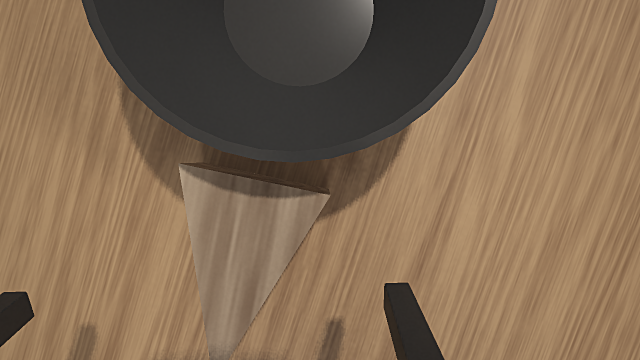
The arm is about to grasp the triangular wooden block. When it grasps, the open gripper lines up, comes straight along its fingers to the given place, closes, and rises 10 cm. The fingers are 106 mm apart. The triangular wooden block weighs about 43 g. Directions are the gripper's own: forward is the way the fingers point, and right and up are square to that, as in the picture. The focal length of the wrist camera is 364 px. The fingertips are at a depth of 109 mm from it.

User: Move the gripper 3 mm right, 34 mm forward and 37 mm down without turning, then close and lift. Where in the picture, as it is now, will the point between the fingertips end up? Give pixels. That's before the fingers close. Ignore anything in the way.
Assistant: (248, 323)

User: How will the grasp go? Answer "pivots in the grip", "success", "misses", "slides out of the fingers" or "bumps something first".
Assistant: success
